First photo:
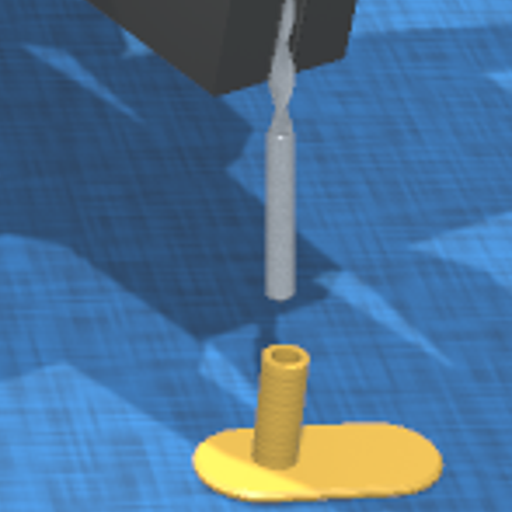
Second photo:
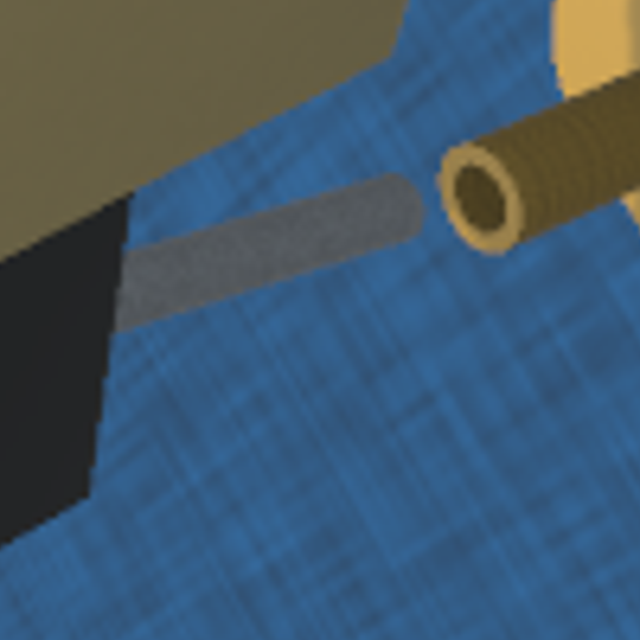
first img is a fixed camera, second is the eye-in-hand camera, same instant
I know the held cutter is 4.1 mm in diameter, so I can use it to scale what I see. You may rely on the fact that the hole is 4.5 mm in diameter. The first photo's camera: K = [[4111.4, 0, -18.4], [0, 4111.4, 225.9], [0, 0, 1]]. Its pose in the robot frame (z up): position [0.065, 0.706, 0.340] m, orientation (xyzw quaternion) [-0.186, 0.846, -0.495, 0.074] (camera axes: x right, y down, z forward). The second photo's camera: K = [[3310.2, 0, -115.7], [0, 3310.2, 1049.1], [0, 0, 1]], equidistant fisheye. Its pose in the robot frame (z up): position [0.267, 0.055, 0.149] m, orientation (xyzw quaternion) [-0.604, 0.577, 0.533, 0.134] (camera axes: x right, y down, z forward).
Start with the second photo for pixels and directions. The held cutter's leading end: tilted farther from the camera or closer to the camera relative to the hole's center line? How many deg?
Farther, 7°
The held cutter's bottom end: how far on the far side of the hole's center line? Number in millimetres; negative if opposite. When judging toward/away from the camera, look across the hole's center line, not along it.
-3.5
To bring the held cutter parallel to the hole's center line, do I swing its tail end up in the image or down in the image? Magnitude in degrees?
Down, 5°
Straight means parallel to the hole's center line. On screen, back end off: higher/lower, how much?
Higher, 5°
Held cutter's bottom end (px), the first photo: [280, 296]
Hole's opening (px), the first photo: [286, 356]
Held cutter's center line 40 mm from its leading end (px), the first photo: [280, 44]
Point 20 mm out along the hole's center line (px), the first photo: [299, 240]
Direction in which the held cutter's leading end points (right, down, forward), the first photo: [0.03, 0.92, 0.40]
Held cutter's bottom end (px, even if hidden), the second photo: [403, 205]
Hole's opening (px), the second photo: [480, 199]
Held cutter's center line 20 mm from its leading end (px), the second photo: [152, 282]
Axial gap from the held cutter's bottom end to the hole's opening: 8.3 mm
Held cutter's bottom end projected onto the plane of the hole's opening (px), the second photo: [503, 161]
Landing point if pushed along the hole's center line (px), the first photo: [274, 343]
